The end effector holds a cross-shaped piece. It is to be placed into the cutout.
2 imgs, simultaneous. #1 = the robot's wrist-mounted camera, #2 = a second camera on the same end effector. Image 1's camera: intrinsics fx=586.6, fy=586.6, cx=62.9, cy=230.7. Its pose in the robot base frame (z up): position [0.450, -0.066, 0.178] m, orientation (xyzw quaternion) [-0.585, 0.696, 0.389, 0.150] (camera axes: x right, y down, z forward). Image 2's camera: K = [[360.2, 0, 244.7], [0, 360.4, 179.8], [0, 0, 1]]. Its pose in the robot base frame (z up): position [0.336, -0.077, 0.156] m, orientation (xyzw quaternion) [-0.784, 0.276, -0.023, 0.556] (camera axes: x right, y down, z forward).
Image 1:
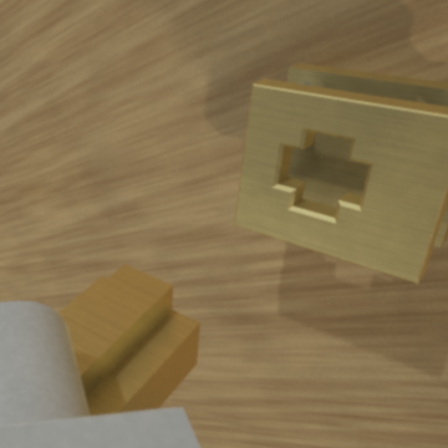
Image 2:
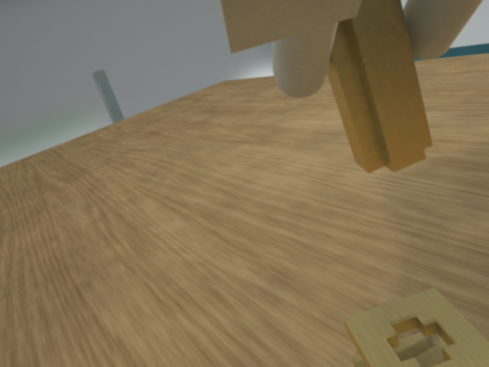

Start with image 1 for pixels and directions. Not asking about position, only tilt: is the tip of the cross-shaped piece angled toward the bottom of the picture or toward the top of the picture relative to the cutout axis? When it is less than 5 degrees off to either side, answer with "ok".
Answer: Up

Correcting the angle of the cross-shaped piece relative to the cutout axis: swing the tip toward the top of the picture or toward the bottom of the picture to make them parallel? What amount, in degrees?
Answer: 7 degrees down

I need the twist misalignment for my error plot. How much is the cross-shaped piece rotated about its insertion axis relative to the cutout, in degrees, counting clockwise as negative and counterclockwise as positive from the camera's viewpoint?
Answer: -2°

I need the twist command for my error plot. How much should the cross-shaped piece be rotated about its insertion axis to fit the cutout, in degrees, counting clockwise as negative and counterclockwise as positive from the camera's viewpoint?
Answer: 2°

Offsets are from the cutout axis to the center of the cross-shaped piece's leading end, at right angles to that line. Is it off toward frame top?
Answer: No

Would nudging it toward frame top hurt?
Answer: No

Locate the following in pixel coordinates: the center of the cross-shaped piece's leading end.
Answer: (147, 318)

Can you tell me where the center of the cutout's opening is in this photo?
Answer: (319, 176)

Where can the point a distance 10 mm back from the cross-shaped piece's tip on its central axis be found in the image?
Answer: (110, 355)

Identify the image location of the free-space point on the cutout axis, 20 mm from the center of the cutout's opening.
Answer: (285, 203)

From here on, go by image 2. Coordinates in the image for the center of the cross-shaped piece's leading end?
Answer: (392, 154)

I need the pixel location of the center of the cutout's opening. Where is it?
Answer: (418, 339)

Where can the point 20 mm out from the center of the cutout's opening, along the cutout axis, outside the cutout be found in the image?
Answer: (413, 296)

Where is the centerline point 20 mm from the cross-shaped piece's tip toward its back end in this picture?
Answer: (374, 88)

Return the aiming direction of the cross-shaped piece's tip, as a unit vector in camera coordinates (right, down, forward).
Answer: [0.39, 0.84, 0.38]

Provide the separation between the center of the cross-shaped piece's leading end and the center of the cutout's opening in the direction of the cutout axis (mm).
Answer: 73.5

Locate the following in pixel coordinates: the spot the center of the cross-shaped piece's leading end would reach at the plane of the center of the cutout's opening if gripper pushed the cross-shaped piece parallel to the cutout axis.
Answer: (415, 339)

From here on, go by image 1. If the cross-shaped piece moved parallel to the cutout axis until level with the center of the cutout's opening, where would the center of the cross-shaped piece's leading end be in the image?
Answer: (318, 179)
